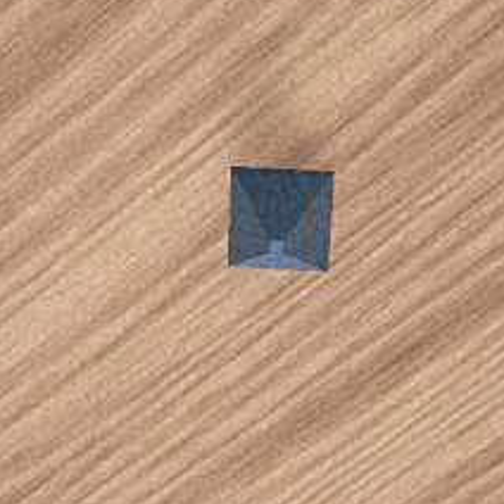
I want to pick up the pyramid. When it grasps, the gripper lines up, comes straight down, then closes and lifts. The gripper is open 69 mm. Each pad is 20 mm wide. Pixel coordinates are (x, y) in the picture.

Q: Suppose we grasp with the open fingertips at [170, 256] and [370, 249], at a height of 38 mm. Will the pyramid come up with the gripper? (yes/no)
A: yes
